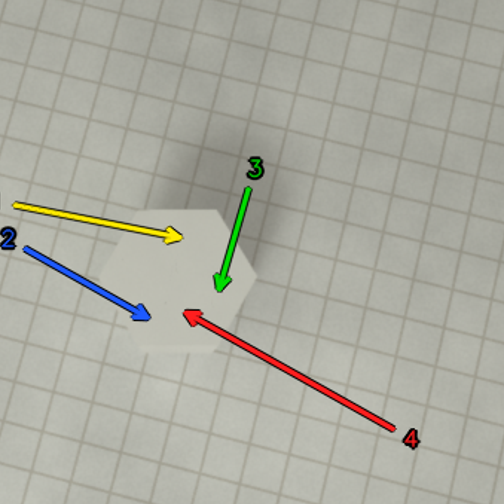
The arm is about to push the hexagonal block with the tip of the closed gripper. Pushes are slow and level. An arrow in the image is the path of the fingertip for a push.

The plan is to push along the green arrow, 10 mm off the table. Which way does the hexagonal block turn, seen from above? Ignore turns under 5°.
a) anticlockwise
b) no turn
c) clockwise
c

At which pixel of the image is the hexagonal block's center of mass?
[177, 286]

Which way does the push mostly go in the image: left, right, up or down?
down
